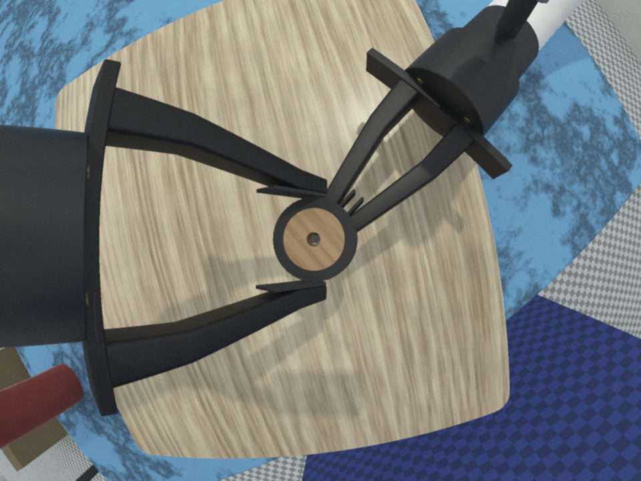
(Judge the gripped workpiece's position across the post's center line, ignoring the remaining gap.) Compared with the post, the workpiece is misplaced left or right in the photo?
Right
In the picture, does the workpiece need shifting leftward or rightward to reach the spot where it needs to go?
It needs shifting leftward.
